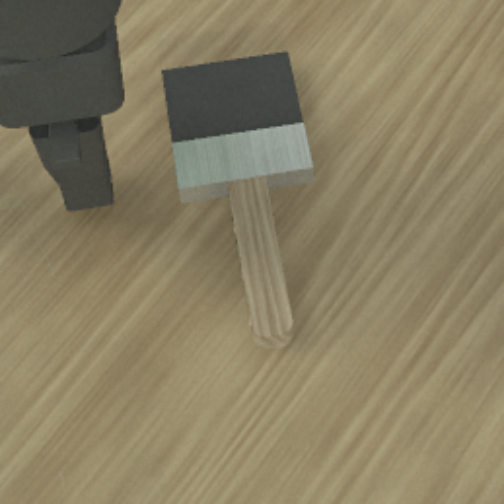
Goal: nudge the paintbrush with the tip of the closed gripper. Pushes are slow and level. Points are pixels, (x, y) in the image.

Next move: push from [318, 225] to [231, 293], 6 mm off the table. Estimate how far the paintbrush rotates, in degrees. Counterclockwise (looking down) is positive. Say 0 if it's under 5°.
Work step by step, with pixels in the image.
In the image, it goes mostly left.
The center of mass is at [243, 165].
The push's line passes below the center of mass.
Pushing left, below the center of mass, turns it clockwise.
Answer: -22
